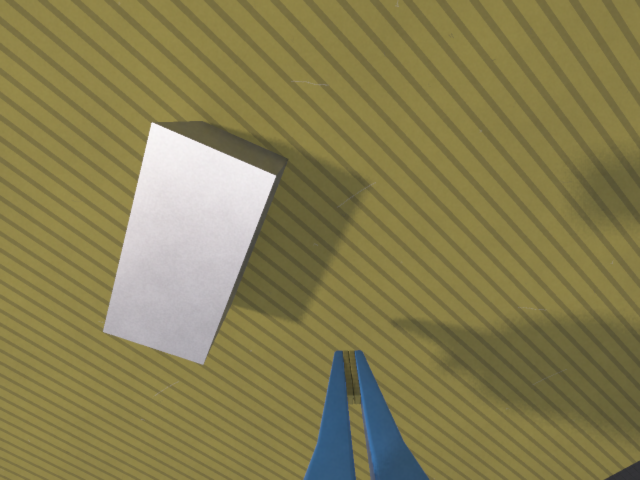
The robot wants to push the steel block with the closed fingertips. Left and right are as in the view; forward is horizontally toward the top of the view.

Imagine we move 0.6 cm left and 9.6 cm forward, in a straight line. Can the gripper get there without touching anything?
Yes

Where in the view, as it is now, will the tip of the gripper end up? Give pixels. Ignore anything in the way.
[340, 116]

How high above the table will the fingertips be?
3.9 cm
